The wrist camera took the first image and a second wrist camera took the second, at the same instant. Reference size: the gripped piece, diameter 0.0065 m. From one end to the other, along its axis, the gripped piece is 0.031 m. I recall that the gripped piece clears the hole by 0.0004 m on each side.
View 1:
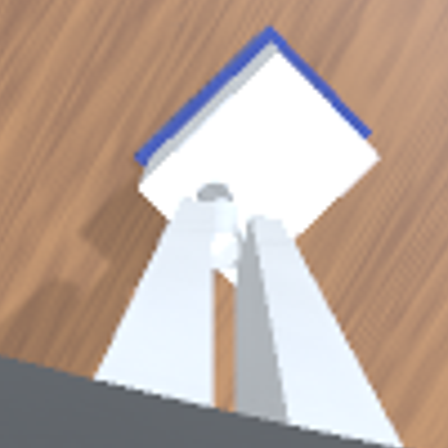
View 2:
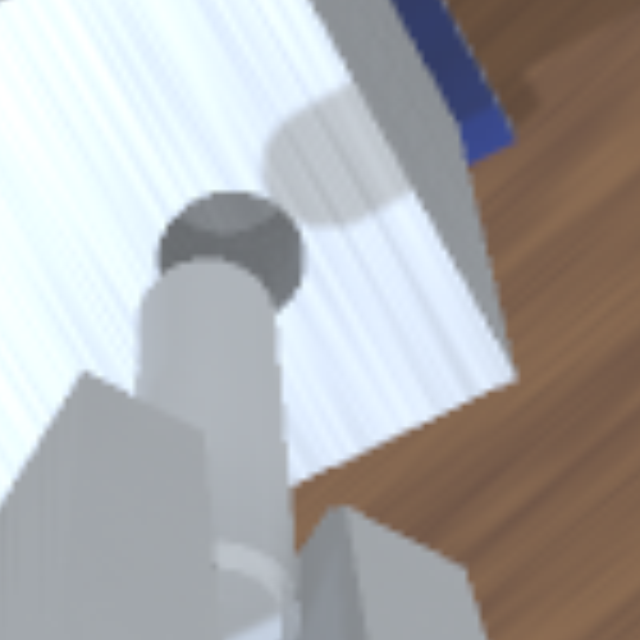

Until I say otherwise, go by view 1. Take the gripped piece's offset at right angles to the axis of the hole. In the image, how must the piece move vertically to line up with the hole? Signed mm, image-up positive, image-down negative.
+0.8 mm

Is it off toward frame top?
No

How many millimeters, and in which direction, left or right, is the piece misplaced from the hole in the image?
1.7 mm, right

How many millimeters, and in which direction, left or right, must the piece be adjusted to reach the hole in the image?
1.7 mm, left
